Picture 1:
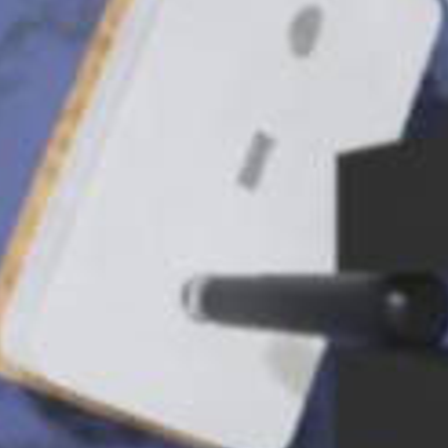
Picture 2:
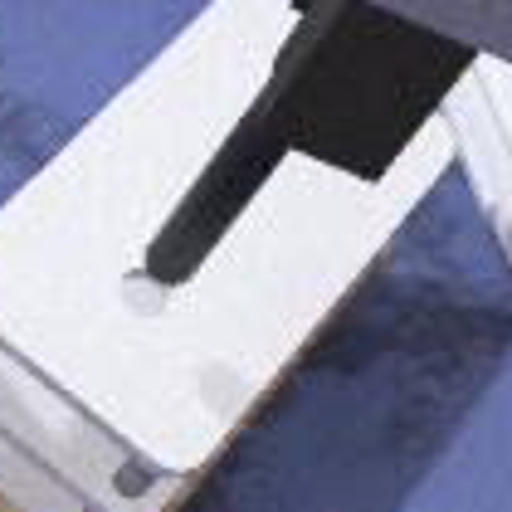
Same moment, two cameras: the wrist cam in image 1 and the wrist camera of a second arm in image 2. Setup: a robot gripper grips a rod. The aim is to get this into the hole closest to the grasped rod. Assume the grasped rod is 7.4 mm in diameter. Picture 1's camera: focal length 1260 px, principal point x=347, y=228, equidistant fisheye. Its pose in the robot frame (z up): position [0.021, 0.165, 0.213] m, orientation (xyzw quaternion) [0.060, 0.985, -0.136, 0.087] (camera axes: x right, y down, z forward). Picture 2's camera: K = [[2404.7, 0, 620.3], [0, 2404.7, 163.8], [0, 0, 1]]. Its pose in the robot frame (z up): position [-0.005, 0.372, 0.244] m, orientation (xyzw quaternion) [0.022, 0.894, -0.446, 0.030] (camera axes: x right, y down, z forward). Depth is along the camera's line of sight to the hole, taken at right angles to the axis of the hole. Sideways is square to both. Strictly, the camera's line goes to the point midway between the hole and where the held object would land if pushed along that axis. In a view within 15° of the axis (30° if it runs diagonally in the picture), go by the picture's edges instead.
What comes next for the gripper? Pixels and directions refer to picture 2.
It's lined up and straight, so slide it straight in.
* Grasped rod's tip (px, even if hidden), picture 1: x=222, y=300
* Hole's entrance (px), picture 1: x=205, y=298
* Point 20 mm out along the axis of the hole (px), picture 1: x=252, y=301
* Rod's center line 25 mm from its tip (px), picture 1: x=287, y=304
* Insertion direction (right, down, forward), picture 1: [-0.42, 0.03, 0.91]
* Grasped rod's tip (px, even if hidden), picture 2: x=166, y=265
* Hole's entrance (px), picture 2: x=146, y=292
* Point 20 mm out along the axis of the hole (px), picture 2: x=201, y=219
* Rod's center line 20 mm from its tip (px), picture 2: x=223, y=189
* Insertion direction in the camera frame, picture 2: [-0.49, 0.51, 0.70]
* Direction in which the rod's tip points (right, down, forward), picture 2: [-0.49, 0.51, 0.70]
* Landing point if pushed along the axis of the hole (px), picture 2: x=145, y=293
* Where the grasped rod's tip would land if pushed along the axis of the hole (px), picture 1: x=205, y=299
